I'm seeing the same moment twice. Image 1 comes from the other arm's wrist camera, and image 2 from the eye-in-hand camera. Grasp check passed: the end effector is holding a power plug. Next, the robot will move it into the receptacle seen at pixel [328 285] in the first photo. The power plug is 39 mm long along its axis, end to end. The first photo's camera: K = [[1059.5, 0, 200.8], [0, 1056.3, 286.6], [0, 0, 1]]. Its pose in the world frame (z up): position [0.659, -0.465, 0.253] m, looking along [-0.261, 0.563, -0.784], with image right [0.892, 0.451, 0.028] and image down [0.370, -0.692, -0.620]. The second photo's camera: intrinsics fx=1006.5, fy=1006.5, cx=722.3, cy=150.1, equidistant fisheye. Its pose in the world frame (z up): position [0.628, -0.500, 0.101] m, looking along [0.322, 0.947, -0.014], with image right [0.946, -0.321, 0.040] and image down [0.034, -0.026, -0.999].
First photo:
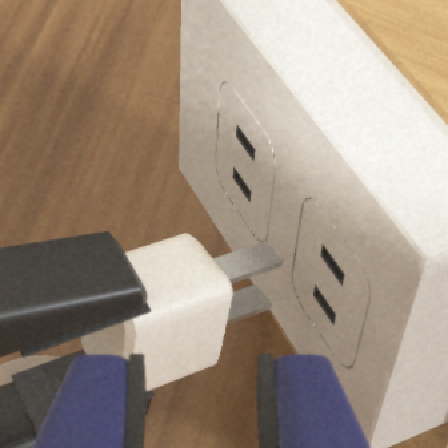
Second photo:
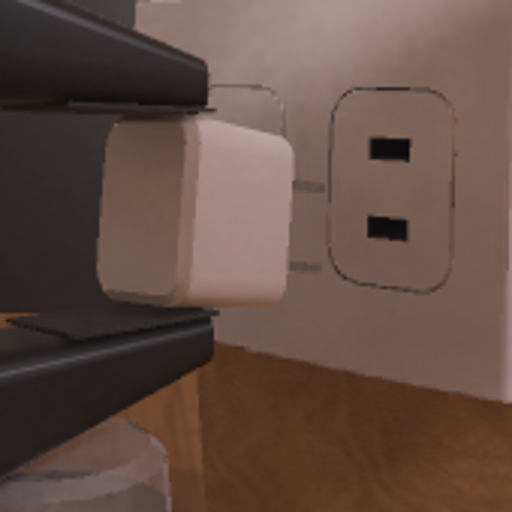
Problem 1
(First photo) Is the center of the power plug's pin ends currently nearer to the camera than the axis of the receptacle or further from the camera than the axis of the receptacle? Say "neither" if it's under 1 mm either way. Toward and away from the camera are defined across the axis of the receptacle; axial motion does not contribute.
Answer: Further

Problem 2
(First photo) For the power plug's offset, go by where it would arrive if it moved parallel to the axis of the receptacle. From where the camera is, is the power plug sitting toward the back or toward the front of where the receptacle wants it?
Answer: back

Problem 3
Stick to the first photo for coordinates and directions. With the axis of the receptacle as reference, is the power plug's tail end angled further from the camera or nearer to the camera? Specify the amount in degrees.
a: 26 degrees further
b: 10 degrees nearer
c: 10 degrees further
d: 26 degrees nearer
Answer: b

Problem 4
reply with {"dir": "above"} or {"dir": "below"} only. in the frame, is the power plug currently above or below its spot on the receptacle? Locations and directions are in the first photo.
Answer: {"dir": "above"}

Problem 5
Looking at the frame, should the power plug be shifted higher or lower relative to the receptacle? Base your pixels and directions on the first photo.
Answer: Lower
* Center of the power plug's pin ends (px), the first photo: (269,274)
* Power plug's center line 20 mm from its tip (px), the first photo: (186,304)
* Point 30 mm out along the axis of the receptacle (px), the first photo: (189,336)
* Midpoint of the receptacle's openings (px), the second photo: (388,189)
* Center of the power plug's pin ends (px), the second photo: (308,227)
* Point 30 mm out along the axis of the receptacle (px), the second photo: (256,196)
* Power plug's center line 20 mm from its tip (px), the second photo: (229,218)
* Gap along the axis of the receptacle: 6 mm
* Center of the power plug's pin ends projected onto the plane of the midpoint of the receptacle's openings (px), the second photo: (332,225)
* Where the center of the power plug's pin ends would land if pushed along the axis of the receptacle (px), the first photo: (296,265)

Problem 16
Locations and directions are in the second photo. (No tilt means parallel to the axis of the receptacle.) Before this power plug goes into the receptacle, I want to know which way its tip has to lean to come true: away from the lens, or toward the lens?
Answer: Toward the lens

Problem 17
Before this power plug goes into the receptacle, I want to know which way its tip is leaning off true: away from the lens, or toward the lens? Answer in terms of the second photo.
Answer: Away from the lens

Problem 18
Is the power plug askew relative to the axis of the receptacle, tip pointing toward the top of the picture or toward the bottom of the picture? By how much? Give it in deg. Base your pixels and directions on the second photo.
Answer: 7 degrees down

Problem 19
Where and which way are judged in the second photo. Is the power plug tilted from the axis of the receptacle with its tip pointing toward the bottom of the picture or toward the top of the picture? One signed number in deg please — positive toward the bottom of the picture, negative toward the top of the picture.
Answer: +7

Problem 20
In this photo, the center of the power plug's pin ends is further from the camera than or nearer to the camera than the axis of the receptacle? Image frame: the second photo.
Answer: Further

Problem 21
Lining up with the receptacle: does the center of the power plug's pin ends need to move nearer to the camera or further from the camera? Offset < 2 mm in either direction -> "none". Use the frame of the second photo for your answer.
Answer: Nearer
